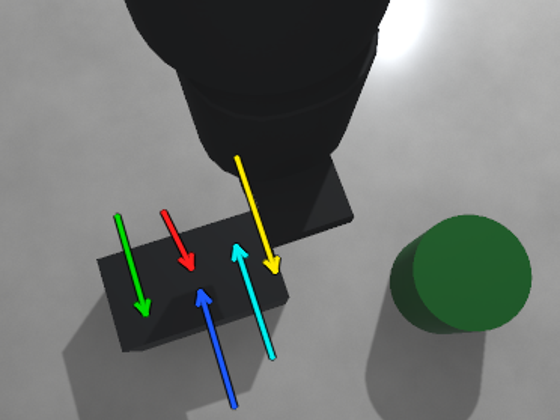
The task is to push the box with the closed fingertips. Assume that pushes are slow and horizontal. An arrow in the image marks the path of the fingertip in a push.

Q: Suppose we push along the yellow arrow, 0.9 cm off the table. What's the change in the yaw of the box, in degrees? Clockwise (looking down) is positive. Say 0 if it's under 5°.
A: 38
